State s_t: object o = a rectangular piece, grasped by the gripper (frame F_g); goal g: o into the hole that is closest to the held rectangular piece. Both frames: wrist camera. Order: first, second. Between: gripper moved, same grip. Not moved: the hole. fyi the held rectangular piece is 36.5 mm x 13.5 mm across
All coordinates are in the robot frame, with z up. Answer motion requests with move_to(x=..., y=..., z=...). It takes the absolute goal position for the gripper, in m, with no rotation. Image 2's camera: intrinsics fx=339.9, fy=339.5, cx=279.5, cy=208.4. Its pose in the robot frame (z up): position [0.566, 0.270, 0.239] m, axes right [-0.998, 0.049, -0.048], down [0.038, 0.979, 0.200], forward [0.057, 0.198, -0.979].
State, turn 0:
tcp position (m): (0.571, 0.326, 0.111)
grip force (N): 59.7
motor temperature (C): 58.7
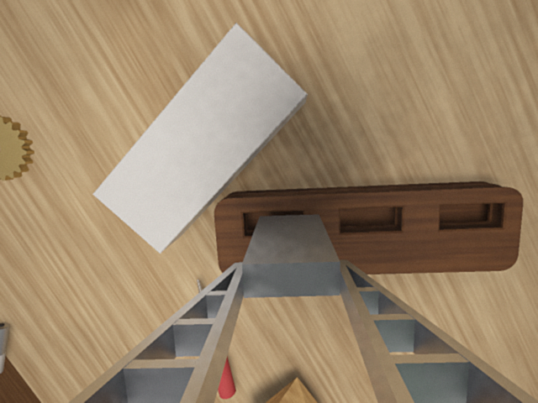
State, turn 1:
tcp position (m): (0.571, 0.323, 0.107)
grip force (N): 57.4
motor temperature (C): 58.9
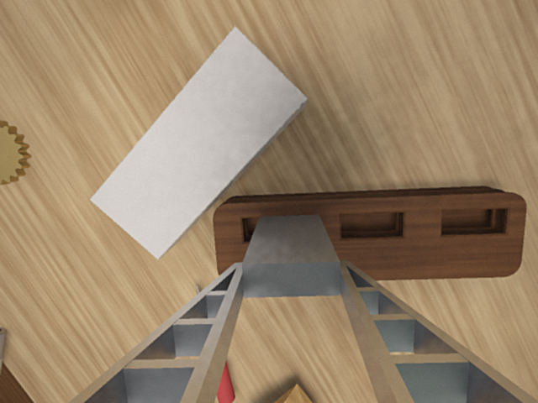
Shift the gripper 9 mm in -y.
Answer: move_to(x=0.571, y=0.314, z=0.107)
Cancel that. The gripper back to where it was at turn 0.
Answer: move_to(x=0.571, y=0.326, z=0.111)
